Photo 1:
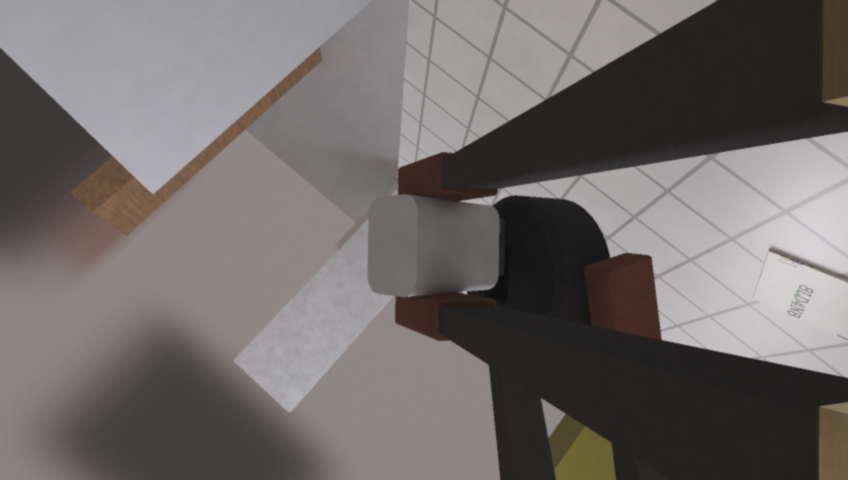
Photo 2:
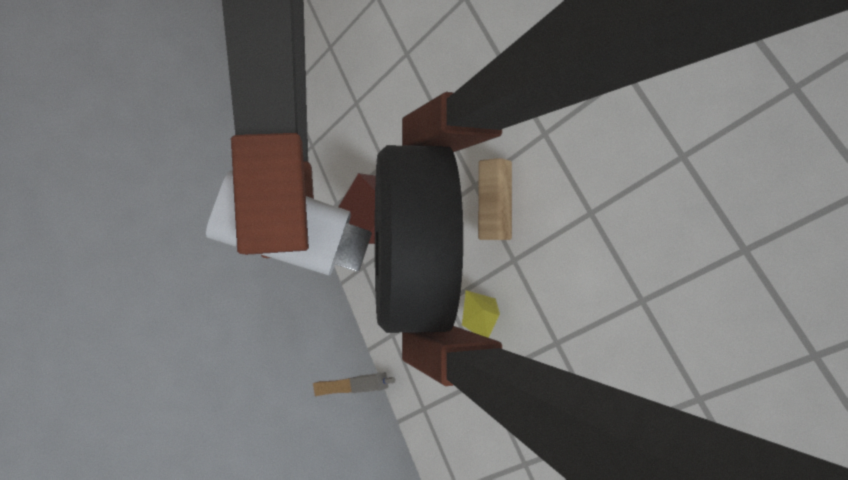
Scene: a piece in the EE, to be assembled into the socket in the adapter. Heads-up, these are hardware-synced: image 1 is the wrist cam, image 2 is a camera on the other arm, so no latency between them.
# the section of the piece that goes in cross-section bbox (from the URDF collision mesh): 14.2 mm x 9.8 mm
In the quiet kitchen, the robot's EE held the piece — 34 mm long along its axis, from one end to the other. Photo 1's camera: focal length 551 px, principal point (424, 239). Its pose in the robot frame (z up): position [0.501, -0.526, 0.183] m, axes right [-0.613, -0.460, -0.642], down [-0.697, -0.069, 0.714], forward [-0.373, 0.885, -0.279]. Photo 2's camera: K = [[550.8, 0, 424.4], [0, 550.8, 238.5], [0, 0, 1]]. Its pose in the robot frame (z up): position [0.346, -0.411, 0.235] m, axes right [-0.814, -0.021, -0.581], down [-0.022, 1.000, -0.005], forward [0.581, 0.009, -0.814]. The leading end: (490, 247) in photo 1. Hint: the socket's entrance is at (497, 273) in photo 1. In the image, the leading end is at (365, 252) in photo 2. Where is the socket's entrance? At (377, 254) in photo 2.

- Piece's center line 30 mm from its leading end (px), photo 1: (406, 245)
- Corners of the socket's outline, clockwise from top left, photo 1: (487, 243), (510, 246), (507, 305), (484, 298)
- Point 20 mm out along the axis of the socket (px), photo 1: (429, 272)
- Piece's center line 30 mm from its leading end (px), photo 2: (244, 213)
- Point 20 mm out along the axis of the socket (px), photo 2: (289, 254)
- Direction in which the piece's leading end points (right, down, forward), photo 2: [0.94, 0.32, 0.11]
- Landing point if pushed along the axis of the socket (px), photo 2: (376, 252)
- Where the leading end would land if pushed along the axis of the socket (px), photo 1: (498, 247)

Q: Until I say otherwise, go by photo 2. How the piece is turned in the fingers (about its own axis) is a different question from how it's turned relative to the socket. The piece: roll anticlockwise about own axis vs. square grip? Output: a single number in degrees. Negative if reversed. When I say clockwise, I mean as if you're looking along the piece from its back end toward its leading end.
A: 0

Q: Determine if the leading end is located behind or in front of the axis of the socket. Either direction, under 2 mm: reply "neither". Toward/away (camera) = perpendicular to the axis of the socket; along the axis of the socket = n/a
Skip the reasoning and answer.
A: Behind

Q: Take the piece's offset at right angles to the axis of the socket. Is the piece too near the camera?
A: No

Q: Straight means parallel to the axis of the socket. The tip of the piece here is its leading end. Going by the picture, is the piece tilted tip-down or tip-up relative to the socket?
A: tip-down

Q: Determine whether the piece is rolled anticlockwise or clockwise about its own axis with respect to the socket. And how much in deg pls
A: Anticlockwise, 4 deg
